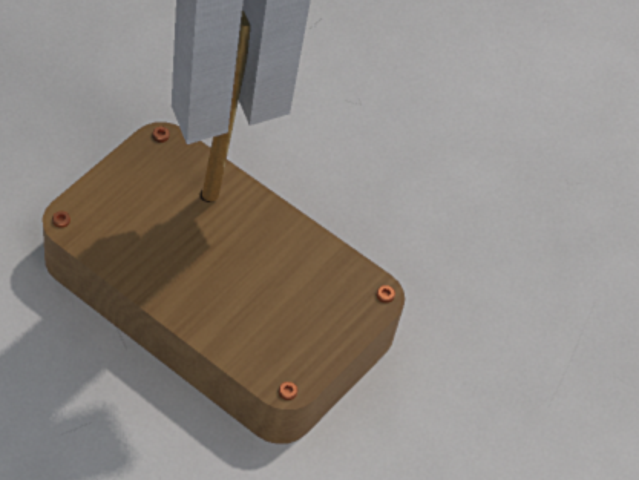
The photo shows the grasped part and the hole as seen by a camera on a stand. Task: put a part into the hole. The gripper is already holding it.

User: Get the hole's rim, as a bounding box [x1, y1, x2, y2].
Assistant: [199, 187, 217, 201]
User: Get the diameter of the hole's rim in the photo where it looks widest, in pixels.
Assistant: 18 px
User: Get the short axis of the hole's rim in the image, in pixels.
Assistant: 14 px
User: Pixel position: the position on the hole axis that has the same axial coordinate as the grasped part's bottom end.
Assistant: [208, 191]
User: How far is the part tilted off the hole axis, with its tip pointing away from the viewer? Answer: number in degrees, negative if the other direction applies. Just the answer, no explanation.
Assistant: 2
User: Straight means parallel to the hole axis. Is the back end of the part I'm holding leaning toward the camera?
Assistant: Yes.
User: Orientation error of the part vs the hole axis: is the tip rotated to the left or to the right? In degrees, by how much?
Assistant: Left, 4 degrees
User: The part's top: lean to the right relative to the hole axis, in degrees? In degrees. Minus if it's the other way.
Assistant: 4
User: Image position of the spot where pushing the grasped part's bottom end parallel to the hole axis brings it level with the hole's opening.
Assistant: [210, 197]
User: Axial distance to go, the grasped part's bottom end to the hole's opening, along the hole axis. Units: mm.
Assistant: 1.2 mm
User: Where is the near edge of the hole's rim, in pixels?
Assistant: [207, 201]
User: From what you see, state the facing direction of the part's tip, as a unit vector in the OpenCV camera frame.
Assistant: [-0.07, 0.45, 0.89]
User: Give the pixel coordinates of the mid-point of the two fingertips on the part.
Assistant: [230, 110]
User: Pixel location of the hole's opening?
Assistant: [208, 194]
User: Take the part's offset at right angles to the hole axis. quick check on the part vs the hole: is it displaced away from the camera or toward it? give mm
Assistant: toward the camera, 0.9 mm
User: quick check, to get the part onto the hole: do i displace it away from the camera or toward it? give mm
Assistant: away from the camera, 0.9 mm
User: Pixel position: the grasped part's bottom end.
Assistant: [210, 194]
